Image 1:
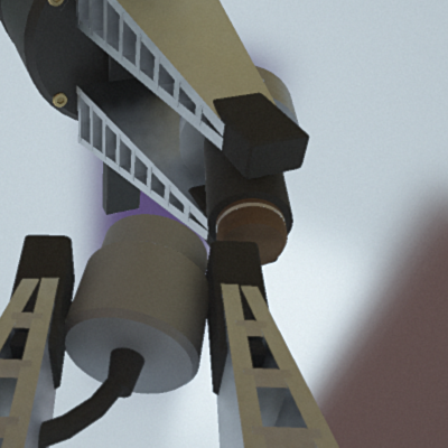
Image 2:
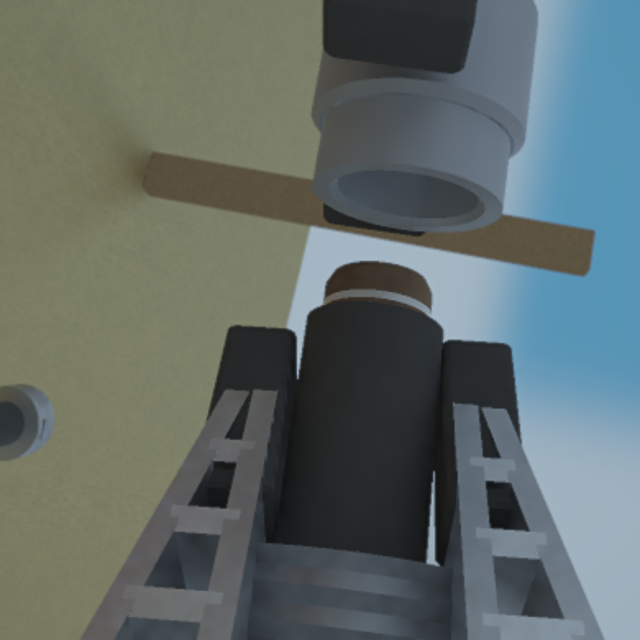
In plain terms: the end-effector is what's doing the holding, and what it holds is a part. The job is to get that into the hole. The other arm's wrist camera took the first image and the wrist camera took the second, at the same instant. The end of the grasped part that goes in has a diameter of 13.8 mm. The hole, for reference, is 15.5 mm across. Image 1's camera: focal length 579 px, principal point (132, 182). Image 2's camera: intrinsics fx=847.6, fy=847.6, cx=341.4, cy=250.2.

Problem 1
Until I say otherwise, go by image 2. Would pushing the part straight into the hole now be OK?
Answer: No. Tilt the part's rear end 2° left and 9° farther from the camera, pivoting on its tip. Move the part 1.7 mm right and 18.5 mm closer to the camera. Then push it straight in.
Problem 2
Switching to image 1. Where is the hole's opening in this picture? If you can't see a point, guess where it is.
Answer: (155, 252)
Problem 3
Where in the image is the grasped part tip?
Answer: (252, 246)
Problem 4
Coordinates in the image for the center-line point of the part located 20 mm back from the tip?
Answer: (244, 181)
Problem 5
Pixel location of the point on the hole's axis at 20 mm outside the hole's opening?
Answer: (172, 186)
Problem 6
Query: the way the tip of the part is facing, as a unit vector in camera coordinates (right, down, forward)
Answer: [-0.07, 0.63, -0.77]
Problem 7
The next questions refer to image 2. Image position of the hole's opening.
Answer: (406, 200)
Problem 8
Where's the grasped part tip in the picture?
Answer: (379, 280)
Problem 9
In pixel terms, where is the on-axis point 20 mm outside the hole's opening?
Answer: (379, 383)
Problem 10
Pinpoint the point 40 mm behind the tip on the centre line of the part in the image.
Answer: (342, 617)
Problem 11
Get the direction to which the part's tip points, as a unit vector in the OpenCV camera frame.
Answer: [0.12, -0.90, 0.41]
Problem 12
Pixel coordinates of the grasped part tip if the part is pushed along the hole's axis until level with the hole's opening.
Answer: (385, 246)
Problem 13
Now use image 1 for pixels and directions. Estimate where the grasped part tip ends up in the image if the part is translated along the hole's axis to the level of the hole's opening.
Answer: (251, 263)
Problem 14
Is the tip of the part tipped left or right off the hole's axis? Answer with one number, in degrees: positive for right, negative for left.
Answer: 9
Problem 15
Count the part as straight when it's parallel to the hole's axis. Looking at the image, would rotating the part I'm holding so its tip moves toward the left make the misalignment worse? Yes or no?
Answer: No
